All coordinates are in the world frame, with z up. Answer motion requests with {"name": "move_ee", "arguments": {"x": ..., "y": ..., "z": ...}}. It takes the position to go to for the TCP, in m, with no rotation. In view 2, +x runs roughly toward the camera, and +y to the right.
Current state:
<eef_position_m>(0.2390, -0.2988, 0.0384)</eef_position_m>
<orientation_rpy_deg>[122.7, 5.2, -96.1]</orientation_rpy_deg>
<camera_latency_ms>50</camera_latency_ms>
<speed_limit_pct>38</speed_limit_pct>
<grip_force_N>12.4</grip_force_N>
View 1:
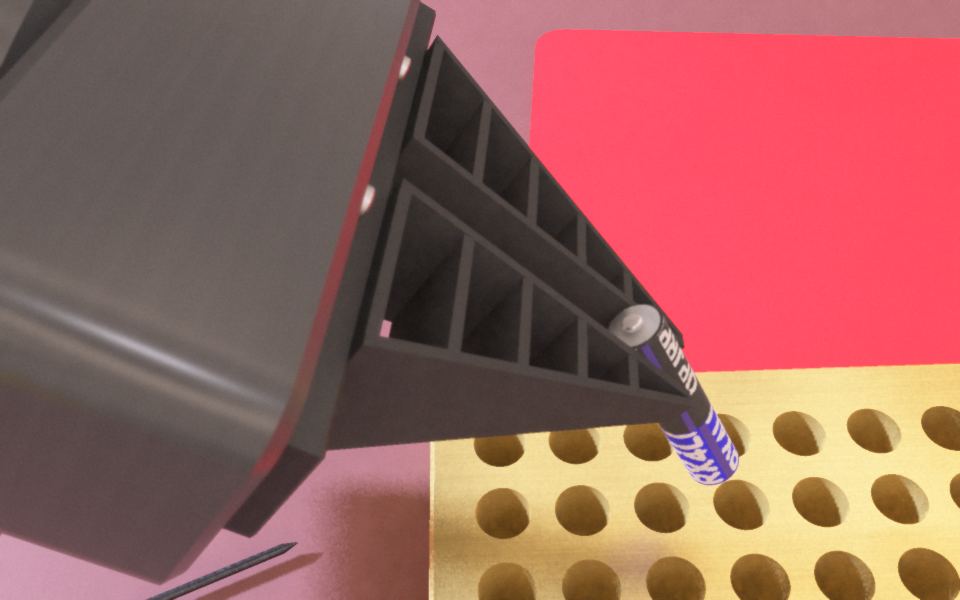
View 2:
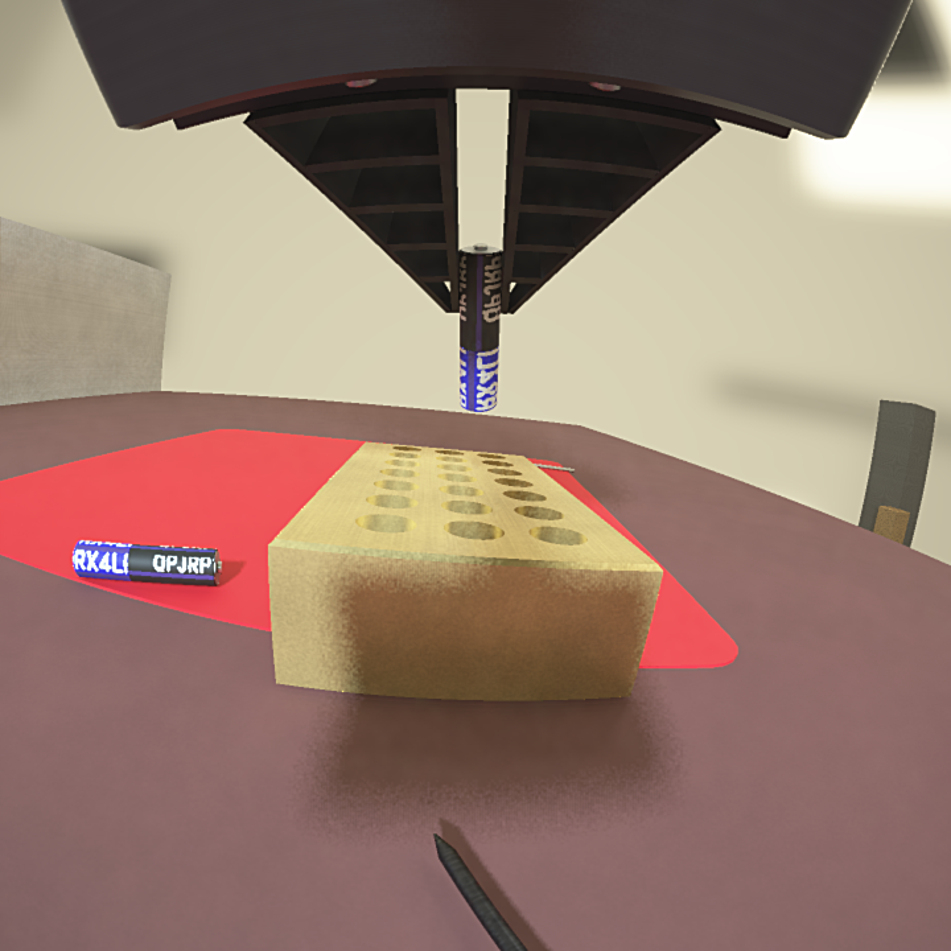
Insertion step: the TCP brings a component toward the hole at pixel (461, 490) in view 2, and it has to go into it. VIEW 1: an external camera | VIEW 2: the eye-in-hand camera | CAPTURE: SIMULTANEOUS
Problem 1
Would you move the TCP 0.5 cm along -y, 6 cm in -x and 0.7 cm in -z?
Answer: {"name": "move_ee", "arguments": {"x": 0.1790, "y": -0.3038, "z": 0.0314}}
